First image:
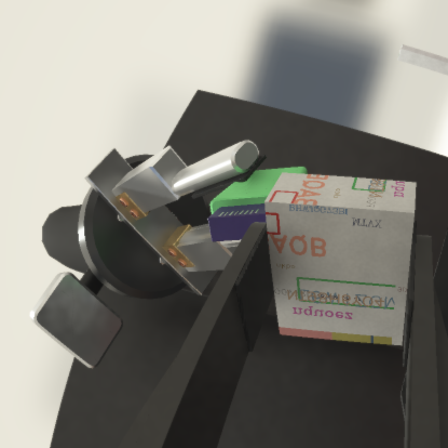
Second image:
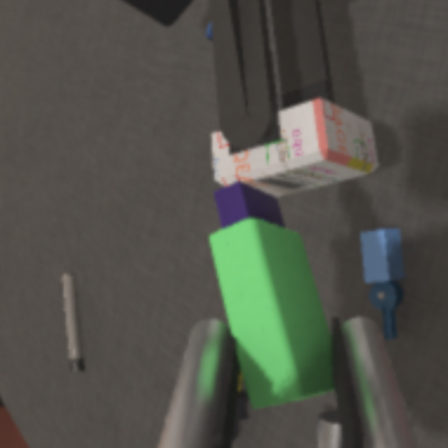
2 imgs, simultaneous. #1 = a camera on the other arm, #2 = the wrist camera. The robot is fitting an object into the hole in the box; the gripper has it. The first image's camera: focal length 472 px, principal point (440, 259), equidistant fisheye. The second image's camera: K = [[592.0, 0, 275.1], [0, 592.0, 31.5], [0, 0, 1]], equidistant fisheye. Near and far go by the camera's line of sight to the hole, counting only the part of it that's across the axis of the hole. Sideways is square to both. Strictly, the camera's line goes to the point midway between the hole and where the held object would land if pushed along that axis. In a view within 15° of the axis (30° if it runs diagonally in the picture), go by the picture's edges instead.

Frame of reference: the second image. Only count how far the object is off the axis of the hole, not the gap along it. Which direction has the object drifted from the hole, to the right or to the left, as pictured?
It has drifted to the left.

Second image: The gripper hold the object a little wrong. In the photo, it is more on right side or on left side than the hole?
Left side

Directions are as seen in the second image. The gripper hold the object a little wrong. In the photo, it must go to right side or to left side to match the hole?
Right side

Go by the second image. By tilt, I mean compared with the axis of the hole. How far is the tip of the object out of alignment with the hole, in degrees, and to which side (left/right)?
9 degrees, left

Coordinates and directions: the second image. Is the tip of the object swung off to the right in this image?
No.

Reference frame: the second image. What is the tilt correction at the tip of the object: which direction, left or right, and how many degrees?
Right, 9°

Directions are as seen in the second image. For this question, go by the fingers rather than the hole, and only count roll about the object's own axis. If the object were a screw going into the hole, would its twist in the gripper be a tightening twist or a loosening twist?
It would be a loosening twist of 29 degrees.

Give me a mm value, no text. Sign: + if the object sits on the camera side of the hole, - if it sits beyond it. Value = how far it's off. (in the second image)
30.2

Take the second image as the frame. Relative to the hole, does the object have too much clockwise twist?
Yes.

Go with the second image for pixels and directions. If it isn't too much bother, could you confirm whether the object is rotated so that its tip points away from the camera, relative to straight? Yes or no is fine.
Yes

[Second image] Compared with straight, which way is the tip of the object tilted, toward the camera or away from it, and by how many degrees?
Away from the camera, 9°

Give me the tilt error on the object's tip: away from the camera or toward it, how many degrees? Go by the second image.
Away from the camera, 9°
